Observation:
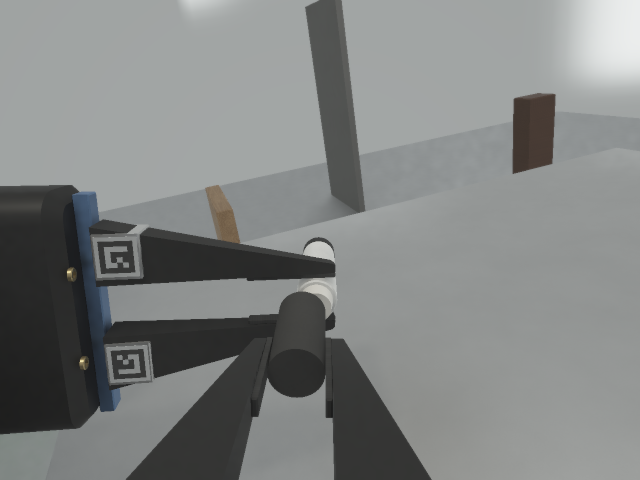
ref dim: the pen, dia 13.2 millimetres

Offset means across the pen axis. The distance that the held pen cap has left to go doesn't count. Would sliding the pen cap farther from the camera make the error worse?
No
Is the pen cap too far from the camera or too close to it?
Too close to the camera, by 0.7 mm.
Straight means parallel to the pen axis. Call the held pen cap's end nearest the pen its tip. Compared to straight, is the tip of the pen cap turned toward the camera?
Yes
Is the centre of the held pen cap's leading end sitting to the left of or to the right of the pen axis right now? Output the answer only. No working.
Left
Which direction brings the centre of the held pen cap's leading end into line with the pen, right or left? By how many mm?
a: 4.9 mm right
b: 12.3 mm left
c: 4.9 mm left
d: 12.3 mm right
a
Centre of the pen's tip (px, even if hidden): [315, 313]
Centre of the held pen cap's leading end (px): [302, 311]
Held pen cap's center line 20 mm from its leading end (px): [299, 342]
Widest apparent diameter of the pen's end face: 11 px
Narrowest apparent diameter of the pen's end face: 10 px
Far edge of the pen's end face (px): [315, 318]
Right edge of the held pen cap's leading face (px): [325, 313]
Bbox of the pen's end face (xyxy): [310, 308, 321, 318]
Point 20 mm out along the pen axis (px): [314, 337]
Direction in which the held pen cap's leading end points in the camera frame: [0.01, -0.34, 0.94]
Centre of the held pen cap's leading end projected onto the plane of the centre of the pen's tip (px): [302, 310]
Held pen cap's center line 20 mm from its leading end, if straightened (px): [299, 336]
